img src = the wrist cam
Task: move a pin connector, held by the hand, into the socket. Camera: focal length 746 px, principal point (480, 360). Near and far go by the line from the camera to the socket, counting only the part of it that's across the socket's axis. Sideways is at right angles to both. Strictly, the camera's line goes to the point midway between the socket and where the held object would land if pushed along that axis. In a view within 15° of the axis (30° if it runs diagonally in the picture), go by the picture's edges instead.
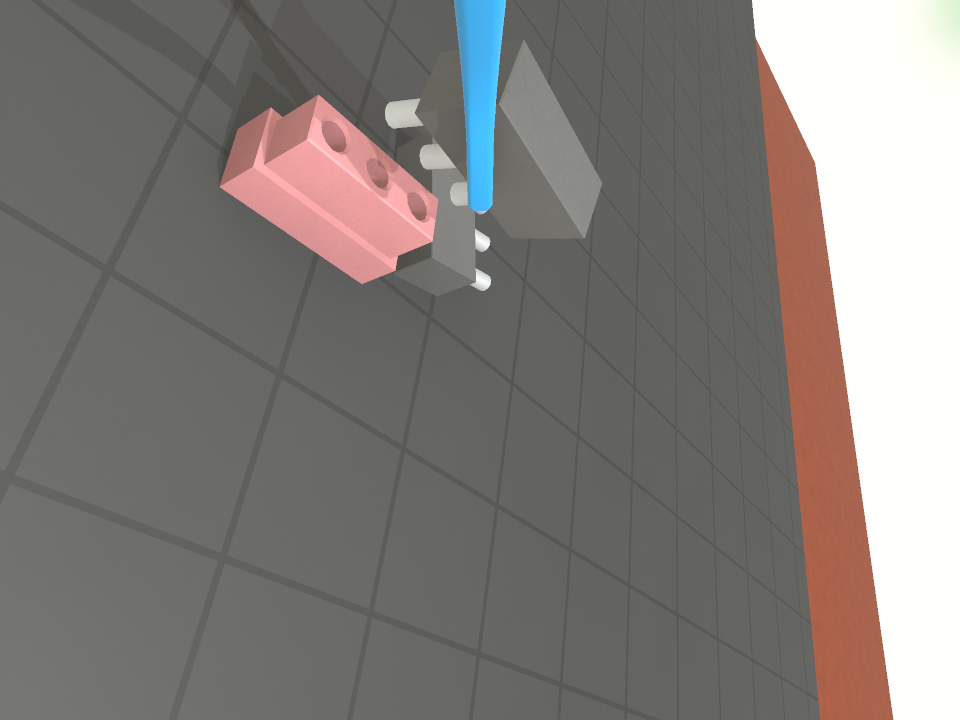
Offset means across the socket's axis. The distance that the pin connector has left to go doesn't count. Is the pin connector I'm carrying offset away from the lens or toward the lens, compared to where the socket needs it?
It's offset away from the lens.
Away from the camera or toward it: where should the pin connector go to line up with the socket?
Toward it
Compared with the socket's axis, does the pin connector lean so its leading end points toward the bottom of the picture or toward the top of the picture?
up
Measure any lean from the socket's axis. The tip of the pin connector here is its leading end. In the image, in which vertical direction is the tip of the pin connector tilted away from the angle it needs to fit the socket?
Up
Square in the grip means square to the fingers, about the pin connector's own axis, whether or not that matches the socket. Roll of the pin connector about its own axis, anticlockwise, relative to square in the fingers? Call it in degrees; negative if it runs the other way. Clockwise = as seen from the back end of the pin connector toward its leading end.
2
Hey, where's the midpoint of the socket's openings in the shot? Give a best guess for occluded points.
(380, 171)
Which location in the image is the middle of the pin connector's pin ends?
(427, 157)
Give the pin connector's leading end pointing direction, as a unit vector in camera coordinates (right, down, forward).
[-0.83, -0.10, 0.55]
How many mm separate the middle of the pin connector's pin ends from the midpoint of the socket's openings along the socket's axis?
10.7 mm
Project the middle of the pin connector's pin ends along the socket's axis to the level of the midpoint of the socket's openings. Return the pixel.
(387, 176)
